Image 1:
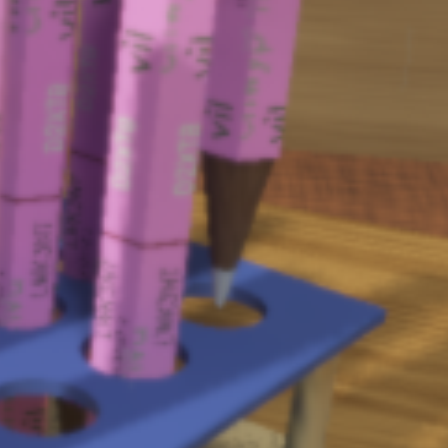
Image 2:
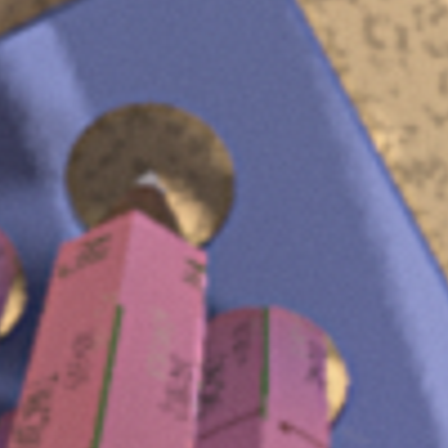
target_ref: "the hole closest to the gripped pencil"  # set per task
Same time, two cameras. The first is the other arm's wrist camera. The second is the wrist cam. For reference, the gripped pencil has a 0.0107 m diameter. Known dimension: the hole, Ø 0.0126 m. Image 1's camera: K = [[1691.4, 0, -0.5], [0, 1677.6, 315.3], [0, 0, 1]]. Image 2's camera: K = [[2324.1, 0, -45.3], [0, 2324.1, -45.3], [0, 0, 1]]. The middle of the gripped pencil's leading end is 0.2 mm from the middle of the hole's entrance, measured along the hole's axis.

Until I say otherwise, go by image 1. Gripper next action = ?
It's lined up and straight, so slide it straight in.
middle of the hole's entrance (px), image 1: (215, 305)
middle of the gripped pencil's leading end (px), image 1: (219, 303)
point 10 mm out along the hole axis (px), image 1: (225, 230)
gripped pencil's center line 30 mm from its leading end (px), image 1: (248, 70)
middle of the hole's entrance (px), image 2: (149, 184)
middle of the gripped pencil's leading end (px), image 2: (150, 180)
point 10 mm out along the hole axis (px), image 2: (140, 232)
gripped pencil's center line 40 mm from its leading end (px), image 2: (110, 418)
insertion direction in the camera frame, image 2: [0.14, -0.24, 0.96]
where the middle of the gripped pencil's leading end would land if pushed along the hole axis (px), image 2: (150, 179)
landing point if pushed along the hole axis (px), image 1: (219, 305)
